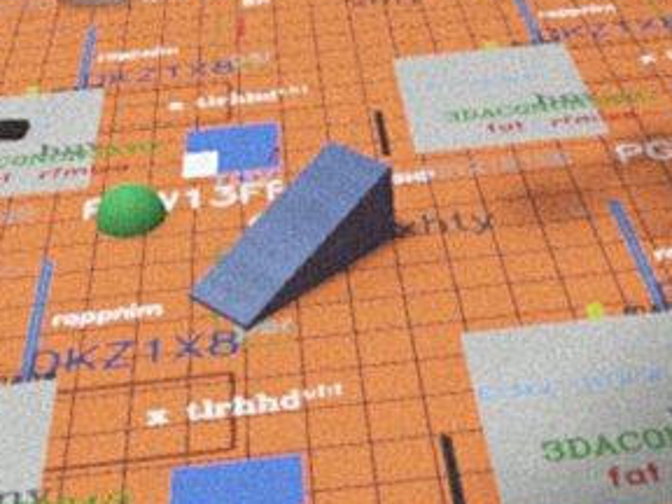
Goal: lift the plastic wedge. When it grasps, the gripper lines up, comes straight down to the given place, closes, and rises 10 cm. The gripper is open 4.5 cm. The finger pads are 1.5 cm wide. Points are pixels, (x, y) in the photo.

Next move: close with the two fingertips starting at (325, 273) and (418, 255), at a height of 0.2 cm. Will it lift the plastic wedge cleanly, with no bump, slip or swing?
No
